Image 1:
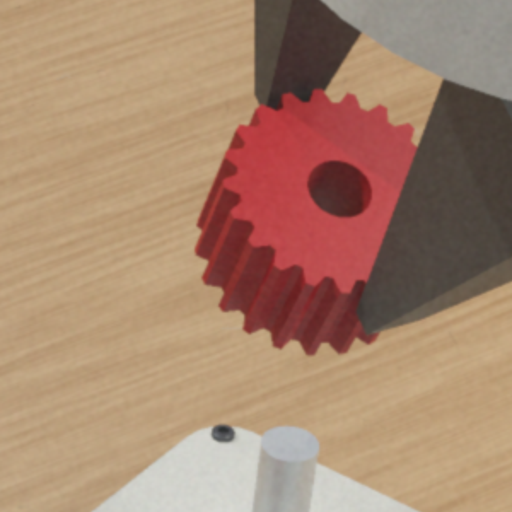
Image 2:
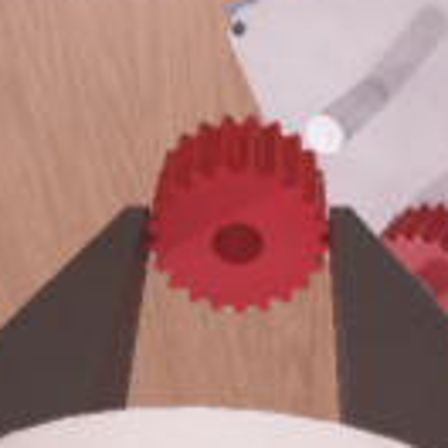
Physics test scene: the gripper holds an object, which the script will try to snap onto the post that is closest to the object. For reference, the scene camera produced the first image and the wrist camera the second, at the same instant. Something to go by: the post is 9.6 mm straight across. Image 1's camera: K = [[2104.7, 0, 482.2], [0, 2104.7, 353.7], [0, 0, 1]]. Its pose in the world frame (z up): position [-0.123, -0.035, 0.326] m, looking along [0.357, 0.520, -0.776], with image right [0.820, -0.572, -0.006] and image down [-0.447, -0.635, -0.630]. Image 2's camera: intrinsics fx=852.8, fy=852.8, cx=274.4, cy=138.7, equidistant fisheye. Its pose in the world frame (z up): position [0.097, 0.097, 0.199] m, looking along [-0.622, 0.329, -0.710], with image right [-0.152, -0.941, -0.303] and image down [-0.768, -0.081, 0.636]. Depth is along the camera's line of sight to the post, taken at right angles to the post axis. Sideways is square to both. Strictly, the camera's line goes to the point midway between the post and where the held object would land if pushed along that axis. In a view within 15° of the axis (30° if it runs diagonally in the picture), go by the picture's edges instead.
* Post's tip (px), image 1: (290, 443)
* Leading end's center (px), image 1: (305, 255)
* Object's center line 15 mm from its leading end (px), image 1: (331, 206)
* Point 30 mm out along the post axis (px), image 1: (311, 291)
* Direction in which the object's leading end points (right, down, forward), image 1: [-0.32, 0.45, 0.83]
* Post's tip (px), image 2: (324, 134)
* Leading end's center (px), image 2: (241, 187)
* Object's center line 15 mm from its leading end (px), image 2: (238, 228)
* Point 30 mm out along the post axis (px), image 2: (265, 184)
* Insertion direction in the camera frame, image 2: [0.46, -0.36, 0.81]
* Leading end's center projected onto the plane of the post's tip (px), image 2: (311, 130)
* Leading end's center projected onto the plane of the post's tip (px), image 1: (282, 431)
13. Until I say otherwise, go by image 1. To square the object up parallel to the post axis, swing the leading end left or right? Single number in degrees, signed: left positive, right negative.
-11
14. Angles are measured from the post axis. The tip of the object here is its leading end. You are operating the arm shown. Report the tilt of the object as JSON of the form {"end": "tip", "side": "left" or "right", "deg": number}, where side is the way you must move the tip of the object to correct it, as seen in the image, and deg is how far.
{"end": "tip", "side": "right", "deg": 11}
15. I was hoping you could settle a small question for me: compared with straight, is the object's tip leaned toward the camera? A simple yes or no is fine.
No
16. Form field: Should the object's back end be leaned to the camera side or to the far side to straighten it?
The back end should be leaned 26° to the far side.
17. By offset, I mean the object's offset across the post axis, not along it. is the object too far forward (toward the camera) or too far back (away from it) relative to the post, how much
too far back, 3 mm
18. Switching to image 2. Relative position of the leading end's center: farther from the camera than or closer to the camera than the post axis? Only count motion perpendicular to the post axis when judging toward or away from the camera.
Farther
